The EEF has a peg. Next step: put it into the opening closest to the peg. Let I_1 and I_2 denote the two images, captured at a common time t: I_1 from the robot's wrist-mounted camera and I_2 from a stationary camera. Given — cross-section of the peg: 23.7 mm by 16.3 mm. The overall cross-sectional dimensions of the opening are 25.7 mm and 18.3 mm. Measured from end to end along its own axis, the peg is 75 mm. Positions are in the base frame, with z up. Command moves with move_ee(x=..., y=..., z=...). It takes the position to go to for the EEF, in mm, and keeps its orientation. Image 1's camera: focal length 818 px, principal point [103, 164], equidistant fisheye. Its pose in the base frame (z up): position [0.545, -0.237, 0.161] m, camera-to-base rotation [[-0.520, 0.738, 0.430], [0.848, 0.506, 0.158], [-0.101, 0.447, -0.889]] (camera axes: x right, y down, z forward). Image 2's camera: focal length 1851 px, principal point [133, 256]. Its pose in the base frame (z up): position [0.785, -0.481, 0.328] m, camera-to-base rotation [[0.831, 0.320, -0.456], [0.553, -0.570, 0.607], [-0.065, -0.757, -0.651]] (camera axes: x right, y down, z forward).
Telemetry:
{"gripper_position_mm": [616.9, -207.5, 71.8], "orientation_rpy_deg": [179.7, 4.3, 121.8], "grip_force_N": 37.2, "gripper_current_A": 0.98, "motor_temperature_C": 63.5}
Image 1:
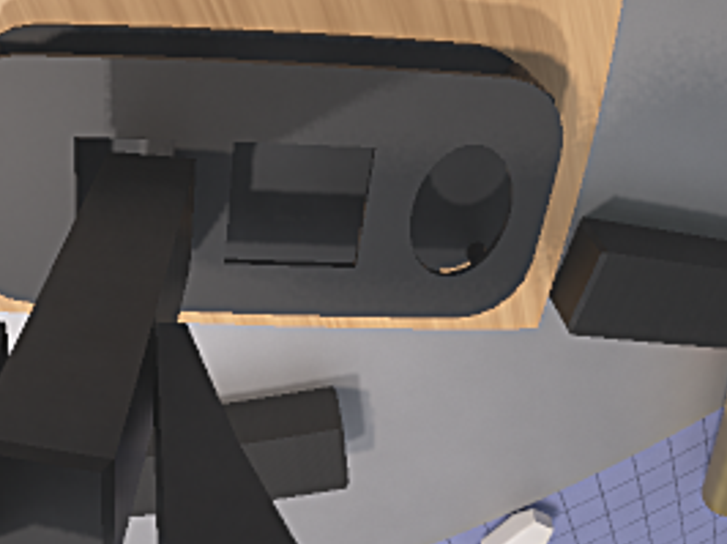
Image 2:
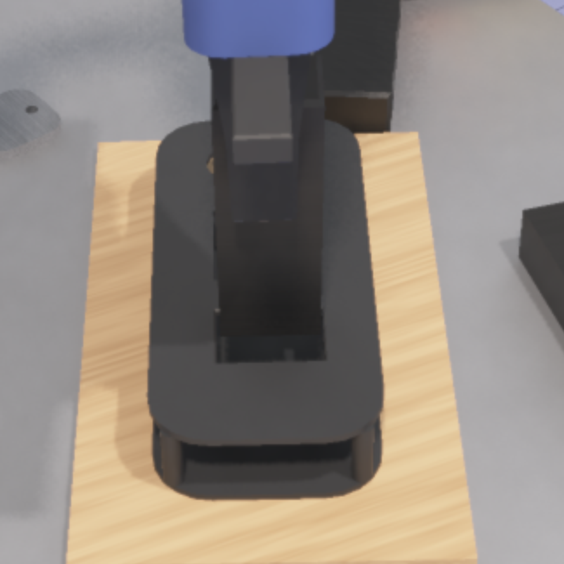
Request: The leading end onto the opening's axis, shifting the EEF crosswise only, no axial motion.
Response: move_ee(x=619.6, y=-212.1, z=71.8)
